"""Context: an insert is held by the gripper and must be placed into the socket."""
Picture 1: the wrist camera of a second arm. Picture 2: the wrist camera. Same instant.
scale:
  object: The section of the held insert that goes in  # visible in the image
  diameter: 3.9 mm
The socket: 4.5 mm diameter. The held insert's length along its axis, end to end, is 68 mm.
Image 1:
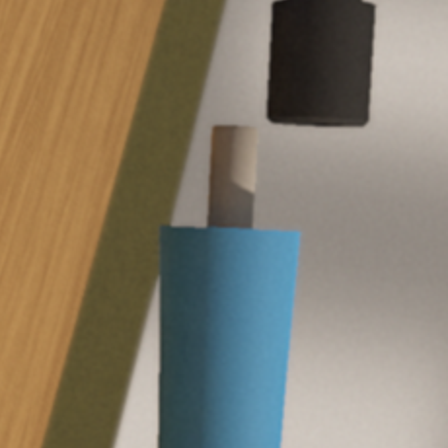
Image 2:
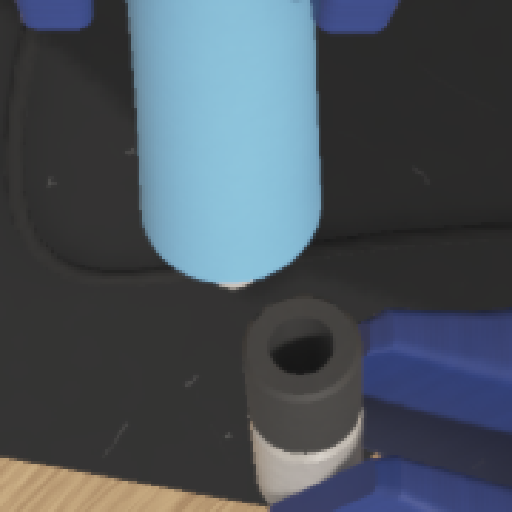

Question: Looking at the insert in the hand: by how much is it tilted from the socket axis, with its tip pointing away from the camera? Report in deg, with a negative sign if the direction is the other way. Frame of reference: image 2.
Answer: 0
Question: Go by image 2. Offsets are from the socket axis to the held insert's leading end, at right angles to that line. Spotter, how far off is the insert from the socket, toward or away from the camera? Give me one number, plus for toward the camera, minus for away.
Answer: -6.7 mm
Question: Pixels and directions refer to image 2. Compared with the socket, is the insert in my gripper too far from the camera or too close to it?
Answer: It's too far from the camera.
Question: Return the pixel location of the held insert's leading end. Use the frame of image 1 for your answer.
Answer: [234, 126]
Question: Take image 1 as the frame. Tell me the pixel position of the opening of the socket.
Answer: [317, 125]
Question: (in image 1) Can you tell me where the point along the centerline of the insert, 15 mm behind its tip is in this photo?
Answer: [225, 308]
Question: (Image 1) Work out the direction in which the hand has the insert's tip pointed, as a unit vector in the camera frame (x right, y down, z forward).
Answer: [0.05, -0.99, -0.10]
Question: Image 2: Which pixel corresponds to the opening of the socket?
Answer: [301, 345]
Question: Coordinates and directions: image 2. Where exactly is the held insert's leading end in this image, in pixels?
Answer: [233, 264]
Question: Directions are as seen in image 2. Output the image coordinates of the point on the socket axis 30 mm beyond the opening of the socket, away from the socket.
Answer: [286, 103]
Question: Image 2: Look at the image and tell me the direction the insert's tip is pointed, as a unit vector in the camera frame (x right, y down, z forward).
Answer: [0.14, 0.34, 0.93]
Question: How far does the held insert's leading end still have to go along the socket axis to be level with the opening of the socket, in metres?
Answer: 0.0002 m
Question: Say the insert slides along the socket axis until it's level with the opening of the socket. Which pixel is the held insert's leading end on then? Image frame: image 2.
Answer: [234, 266]
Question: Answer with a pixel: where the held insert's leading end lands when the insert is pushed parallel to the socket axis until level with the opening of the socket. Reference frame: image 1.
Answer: [234, 124]
